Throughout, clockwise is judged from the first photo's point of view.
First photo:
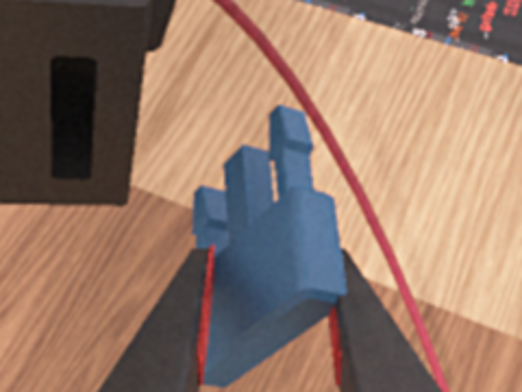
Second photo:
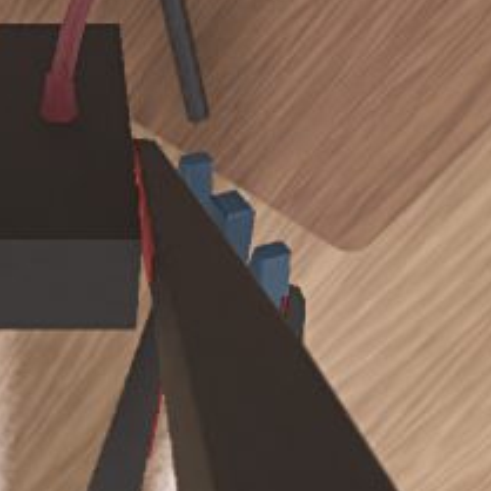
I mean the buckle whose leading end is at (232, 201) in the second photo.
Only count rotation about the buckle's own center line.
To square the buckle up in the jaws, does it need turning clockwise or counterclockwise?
Counterclockwise

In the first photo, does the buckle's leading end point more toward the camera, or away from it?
Away

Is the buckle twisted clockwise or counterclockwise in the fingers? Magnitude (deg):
Clockwise, 31°
